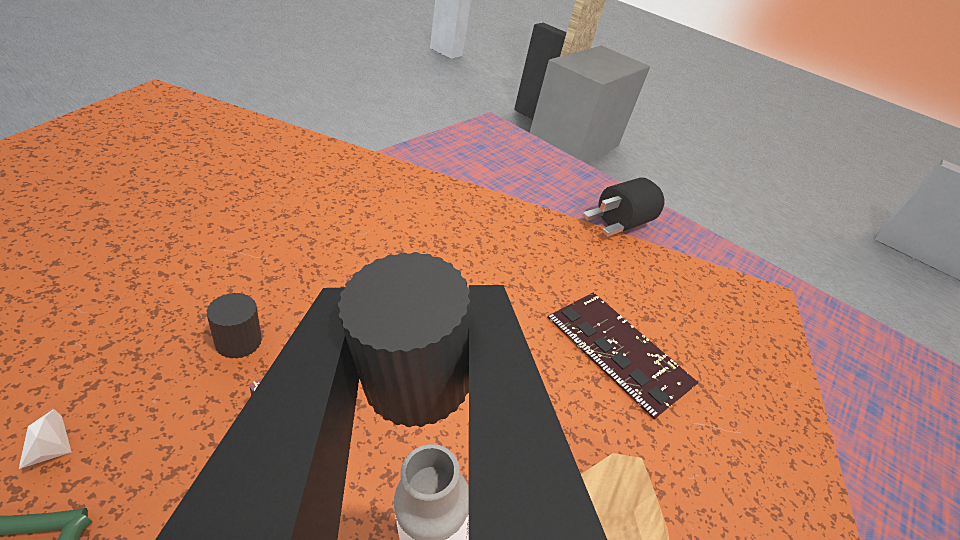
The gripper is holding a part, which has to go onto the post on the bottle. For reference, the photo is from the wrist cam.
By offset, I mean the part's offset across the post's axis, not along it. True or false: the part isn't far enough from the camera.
True
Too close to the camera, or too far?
Too close.
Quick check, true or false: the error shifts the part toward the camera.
True
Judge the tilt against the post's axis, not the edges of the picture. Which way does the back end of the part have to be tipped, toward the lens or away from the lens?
Away from the lens
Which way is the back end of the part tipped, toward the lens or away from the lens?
Toward the lens
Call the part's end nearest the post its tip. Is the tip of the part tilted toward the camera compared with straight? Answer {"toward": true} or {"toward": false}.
{"toward": false}
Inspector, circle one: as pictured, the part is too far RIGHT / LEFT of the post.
Left
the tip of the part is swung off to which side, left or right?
right
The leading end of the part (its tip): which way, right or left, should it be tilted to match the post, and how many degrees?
Left, 2.7°
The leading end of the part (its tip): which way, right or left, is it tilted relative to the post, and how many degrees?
Right, 2.7°
